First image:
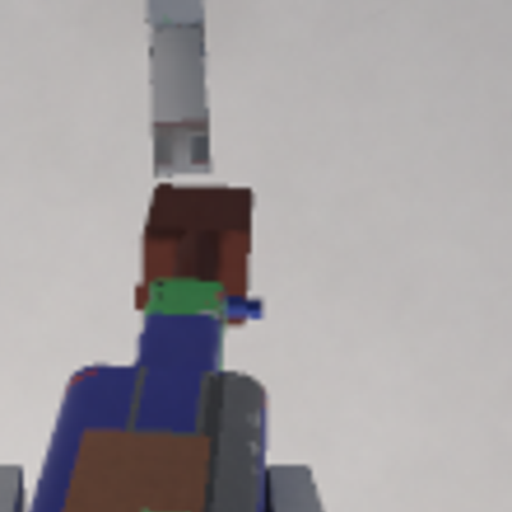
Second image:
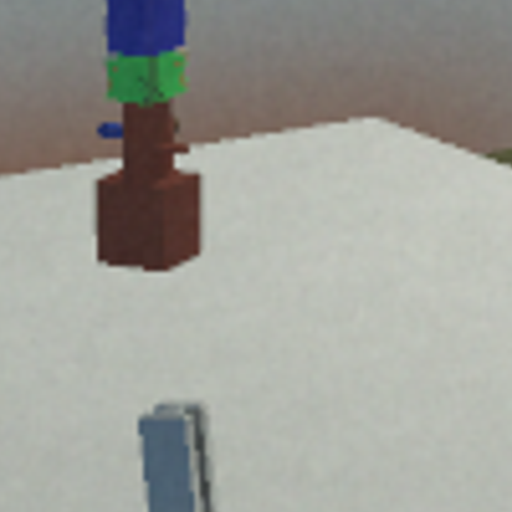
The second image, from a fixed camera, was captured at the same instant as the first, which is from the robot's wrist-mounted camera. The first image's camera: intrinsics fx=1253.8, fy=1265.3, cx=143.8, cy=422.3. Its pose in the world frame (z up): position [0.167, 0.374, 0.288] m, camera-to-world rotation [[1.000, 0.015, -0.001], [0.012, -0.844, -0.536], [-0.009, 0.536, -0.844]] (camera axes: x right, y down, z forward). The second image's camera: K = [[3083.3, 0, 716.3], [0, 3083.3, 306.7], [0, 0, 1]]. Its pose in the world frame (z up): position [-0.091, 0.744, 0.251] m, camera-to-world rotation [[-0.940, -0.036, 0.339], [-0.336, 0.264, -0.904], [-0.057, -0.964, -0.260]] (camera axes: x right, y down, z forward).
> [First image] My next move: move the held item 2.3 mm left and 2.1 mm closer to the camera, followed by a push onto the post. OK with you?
Not yet. Tilt the held item's back end 5° right, pivoting on its leading end. Twist it 3° counterclockwise, as seen from its back end. Then make that move, and guide it straight on.

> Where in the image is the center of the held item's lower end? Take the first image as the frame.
[202, 231]

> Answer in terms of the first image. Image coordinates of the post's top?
[181, 150]

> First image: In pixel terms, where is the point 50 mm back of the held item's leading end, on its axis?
[170, 434]

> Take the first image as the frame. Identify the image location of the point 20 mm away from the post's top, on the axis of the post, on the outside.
[183, 201]

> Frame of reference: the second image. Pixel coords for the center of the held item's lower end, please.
[149, 259]

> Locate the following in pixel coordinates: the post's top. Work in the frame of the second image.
[172, 408]

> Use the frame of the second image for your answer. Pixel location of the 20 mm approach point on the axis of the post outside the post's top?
[160, 294]

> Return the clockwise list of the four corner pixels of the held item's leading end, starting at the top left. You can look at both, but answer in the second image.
[94, 263], [134, 245], [204, 254], [165, 273]

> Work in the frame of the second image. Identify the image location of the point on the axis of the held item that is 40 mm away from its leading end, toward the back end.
[146, 25]

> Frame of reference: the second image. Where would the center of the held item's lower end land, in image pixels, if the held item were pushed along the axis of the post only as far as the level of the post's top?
[165, 404]

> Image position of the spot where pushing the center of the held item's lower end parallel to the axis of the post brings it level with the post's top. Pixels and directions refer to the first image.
[197, 162]

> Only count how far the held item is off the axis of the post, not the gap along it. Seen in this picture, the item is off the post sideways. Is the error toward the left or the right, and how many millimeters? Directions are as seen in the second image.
Toward the left, 1.1 mm

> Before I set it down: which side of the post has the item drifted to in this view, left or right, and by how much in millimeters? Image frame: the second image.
Left, 1.1 millimeters
